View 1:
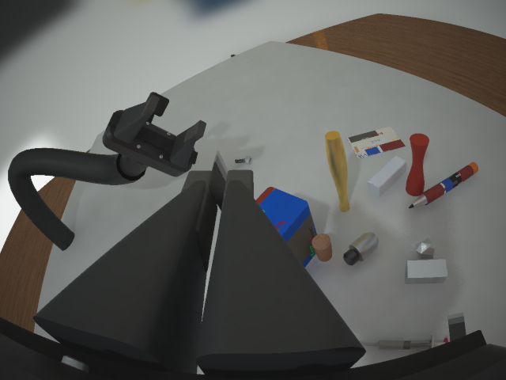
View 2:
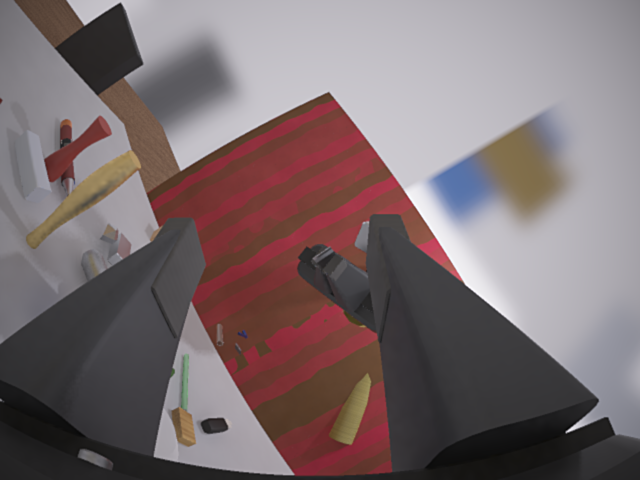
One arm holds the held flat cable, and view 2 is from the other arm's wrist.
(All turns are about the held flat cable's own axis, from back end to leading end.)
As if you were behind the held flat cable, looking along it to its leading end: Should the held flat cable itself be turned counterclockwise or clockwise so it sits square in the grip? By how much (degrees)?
20° clockwise
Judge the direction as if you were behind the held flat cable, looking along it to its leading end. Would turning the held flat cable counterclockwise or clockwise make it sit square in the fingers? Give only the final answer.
Clockwise
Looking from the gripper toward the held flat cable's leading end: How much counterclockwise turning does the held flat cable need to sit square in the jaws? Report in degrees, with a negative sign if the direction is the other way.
-20
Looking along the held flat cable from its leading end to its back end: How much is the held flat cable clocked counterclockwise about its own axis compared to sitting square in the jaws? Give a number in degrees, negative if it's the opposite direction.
-20
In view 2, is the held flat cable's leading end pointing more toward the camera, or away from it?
Toward
